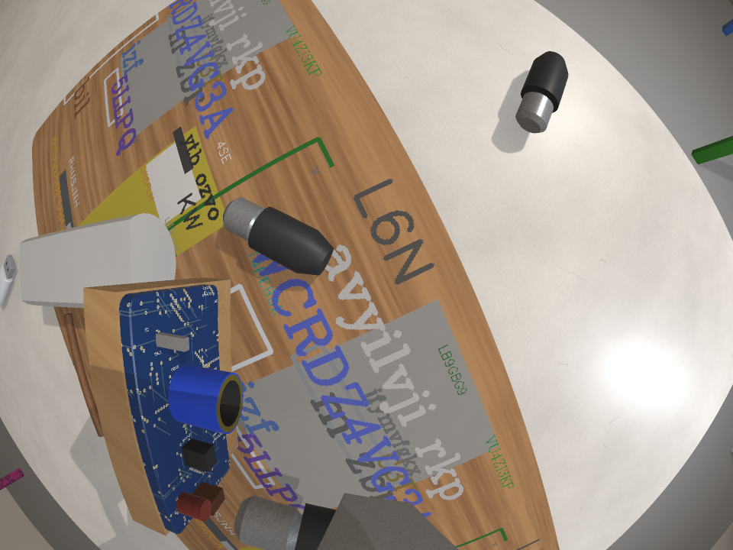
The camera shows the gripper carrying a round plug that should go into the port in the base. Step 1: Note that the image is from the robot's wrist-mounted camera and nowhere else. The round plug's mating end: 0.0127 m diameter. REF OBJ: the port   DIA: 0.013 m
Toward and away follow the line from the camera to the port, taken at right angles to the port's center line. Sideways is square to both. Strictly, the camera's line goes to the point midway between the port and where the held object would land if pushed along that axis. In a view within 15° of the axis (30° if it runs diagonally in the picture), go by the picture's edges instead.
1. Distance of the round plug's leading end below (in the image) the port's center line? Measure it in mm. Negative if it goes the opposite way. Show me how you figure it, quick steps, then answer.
Tip at (239, 516), port at (230, 403)
Gap along the axis ≈ 9.3 mm
Pushed straight in, it lands at (205, 506)
Its miss has a component of 106.8 px down in the image
Scale that way ≈ 3.74 px/mm
Offset = 106.8 / 3.74 = 28.6 mm
=> 28.6
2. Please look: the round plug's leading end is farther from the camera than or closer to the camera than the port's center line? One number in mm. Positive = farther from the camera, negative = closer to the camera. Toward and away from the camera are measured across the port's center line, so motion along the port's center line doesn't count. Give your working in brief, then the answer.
Tip at (239, 516), port at (230, 403)
Gap along the axis ≈ 9.3 mm
Pushed straight in, it lands at (205, 506)
Its miss has a component of 7.0 px closer to the camera
Scale that way ≈ 1.72 px/mm
Offset = 7.0 / 1.72 = 4.1 mm
=> -4.1
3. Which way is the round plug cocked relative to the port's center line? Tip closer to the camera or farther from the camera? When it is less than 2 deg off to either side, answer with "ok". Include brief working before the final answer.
If it were straight, the round plug would be seen about 70° from end-on
It's seen about 80° from end-on
Its back end leans 80 - 70 = 10° farther from the camera, so its tip points closer to the camera
=> Closer
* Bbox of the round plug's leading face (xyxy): [233, 499, 245, 532]
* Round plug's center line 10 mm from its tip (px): (281, 528)
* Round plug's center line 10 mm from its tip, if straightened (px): (280, 525)
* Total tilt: 11 deg
